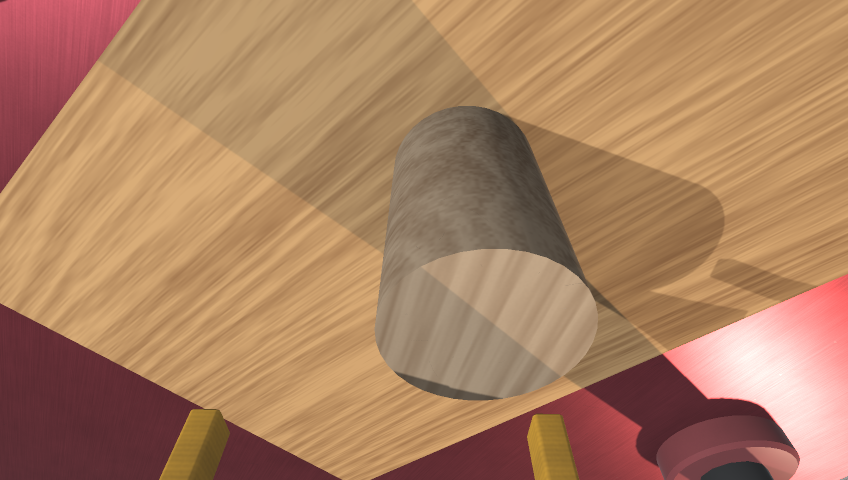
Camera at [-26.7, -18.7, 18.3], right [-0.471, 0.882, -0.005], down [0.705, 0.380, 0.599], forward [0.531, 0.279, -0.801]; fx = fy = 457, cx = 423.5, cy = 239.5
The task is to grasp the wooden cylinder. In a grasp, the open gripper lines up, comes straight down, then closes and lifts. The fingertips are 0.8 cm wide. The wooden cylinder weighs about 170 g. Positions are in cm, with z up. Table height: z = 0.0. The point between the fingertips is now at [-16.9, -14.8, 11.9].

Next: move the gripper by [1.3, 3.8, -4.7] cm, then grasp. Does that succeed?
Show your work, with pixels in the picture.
Open fingertips: [365, 349] and [569, 352]
Their height above the table: 7.3 cm
Way in: clear.
The fingers overlap it by 2.3 cm from their tips.
They meet a corner or a slope.
That's too steep for friction to hold.
Answer: No
